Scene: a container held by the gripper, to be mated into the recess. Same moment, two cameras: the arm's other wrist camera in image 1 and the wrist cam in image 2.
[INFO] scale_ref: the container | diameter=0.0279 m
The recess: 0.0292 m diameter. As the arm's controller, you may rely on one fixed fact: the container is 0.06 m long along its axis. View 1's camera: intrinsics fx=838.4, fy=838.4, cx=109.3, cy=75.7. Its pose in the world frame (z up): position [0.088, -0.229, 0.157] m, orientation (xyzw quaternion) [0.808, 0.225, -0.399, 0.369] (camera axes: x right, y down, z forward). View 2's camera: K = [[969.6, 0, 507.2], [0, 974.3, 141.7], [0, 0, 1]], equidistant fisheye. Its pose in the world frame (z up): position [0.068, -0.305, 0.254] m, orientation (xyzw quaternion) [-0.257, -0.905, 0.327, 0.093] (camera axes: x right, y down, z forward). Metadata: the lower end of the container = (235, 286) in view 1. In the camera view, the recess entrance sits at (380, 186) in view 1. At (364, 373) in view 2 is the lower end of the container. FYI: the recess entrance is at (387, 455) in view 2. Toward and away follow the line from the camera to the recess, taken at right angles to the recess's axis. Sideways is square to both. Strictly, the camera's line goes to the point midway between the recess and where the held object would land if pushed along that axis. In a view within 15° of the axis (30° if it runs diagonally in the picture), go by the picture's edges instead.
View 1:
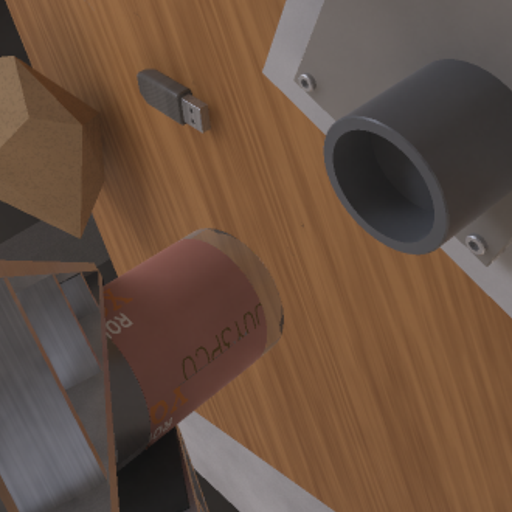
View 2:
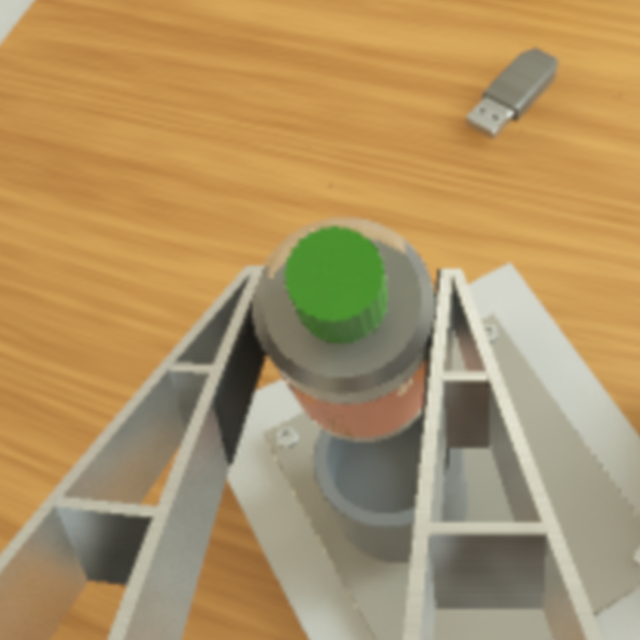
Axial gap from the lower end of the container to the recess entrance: 44.7 mm
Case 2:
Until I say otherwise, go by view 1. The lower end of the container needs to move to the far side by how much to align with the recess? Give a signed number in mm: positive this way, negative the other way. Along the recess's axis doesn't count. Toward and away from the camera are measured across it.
0.4
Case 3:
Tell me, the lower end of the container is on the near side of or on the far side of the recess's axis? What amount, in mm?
Near side, 0.4 mm
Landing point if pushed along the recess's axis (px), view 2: (388, 456)
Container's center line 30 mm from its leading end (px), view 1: (131, 358)
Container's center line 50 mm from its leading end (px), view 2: (340, 295)
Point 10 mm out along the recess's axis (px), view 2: (382, 439)
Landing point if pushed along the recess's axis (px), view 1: (381, 185)
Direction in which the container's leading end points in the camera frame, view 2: [-0.07, 0.45, 0.89]
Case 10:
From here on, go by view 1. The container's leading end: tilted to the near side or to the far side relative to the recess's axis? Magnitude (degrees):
Far side, 13.5°
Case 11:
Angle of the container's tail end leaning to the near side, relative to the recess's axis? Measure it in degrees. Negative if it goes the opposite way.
13.5
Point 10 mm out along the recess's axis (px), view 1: (350, 207)
